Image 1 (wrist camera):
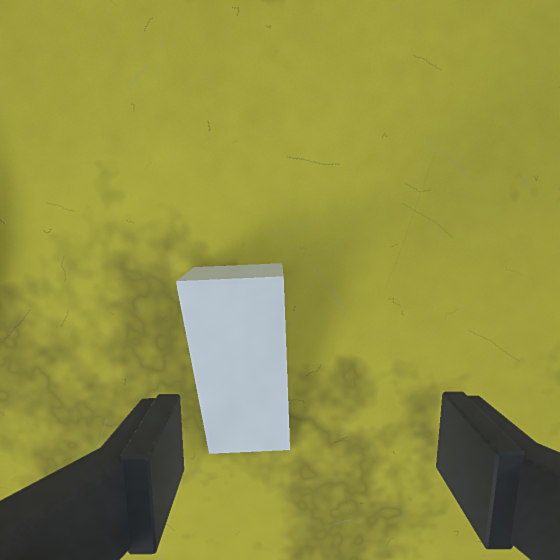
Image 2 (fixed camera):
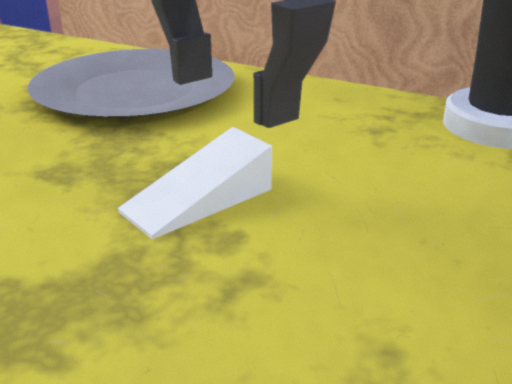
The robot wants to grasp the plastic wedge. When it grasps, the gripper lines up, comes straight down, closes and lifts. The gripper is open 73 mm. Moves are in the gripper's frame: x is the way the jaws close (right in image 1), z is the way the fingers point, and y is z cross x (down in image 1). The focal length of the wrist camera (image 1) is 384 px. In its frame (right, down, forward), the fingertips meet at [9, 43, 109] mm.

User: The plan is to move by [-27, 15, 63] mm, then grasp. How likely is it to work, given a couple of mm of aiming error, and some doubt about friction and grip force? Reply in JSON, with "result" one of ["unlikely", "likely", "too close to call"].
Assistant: {"result": "likely"}
